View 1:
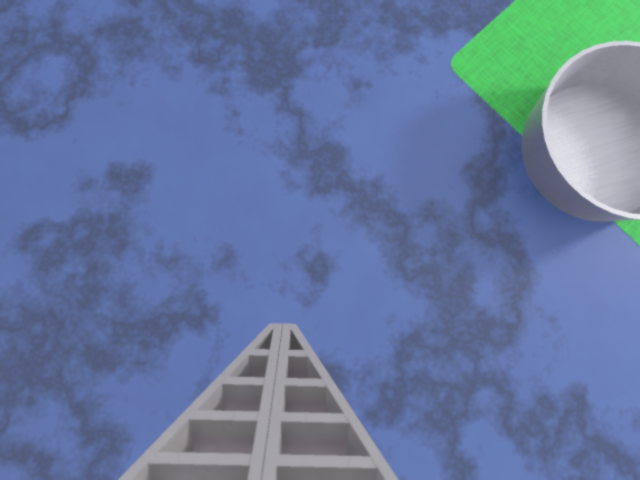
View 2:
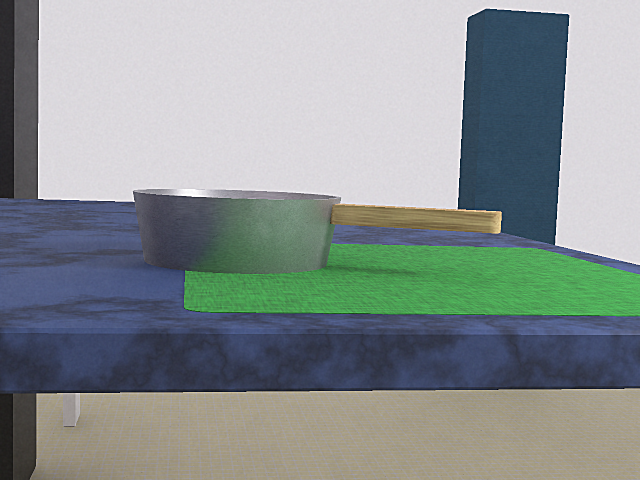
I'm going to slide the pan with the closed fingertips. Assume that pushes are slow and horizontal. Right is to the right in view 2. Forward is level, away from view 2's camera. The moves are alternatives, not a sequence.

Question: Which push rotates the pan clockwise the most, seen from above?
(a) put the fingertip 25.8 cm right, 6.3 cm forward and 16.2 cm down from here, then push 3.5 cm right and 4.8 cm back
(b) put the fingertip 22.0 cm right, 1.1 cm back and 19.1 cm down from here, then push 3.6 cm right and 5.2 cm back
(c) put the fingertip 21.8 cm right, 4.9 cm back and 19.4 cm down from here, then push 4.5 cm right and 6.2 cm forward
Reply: (c)

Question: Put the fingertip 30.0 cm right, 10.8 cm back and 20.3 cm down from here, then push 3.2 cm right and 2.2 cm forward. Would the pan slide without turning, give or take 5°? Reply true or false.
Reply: false

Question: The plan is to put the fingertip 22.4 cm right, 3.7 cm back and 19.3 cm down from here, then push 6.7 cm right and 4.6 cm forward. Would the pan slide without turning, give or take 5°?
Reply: No.

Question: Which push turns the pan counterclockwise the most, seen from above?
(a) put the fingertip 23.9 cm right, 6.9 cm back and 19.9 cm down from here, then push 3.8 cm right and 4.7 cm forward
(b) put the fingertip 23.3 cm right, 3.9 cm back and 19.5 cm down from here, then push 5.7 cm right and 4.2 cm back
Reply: (b)
